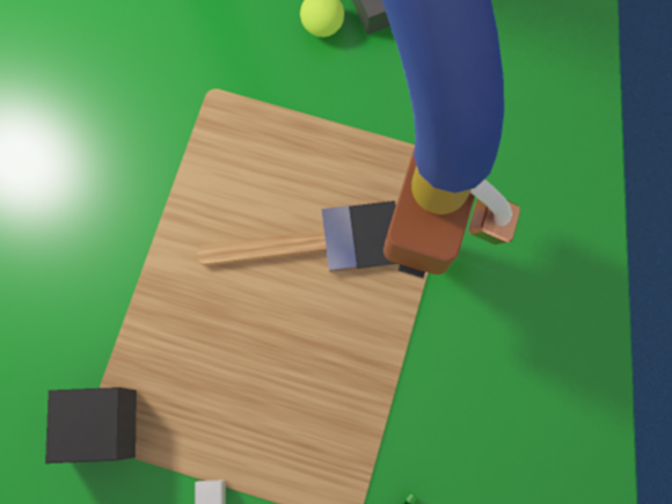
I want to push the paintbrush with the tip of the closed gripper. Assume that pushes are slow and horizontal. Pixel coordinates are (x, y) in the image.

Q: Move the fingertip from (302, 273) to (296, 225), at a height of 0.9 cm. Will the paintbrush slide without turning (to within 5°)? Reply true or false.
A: false

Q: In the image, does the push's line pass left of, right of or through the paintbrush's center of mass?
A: Left of it

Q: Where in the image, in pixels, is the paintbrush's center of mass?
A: (325, 240)
